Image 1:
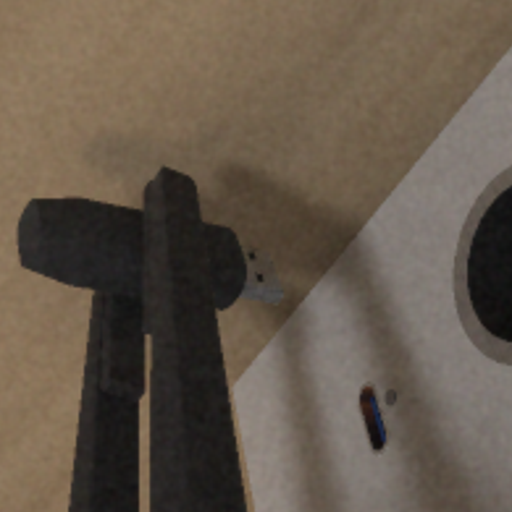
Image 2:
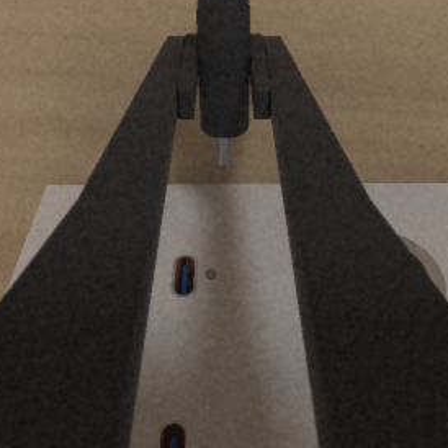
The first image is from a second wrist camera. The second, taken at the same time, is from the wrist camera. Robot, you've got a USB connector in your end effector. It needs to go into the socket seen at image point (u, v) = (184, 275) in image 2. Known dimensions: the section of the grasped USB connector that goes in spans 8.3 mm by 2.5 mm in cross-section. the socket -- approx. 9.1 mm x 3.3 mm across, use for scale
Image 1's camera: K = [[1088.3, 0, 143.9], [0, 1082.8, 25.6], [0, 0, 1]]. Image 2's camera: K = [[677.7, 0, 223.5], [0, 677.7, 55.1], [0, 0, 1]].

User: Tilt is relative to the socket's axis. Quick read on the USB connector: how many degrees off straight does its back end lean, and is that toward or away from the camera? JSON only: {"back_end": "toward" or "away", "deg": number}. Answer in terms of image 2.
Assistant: {"back_end": "toward", "deg": 7}

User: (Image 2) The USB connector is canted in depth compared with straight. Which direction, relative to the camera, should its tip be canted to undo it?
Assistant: Toward the camera

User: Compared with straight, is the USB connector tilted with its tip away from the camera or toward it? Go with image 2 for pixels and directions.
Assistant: It's tilted with its tip away from the camera.

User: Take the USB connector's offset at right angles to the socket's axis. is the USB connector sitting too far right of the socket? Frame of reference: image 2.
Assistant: yes

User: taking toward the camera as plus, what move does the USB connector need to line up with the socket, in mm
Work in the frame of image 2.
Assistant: +12.5 mm

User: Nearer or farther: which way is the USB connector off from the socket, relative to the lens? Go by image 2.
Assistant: Farther
